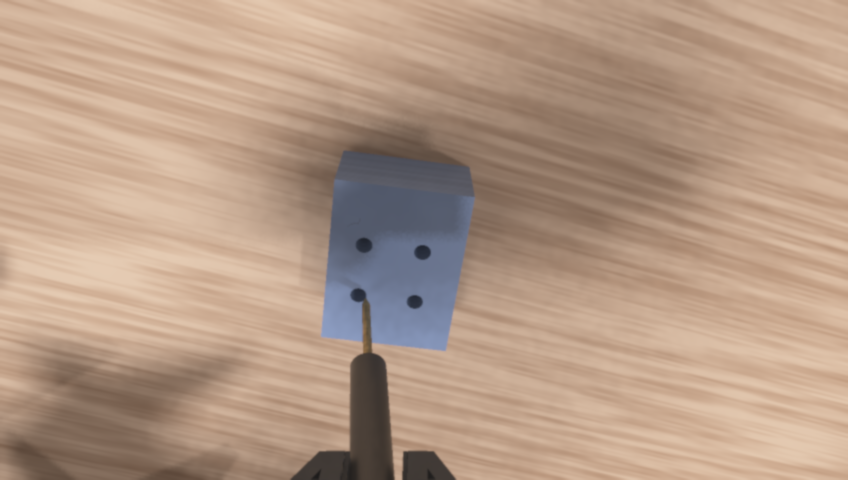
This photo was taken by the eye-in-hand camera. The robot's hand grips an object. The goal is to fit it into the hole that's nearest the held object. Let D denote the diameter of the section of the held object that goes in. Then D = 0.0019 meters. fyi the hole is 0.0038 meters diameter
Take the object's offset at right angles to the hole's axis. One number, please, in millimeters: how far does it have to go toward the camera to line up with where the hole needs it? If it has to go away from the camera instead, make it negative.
-1 mm
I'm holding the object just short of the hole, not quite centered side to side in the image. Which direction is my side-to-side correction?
Leftward.
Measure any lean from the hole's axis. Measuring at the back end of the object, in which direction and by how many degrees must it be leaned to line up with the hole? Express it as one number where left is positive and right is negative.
+5°
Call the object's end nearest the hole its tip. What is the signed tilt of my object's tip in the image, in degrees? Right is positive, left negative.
-5°
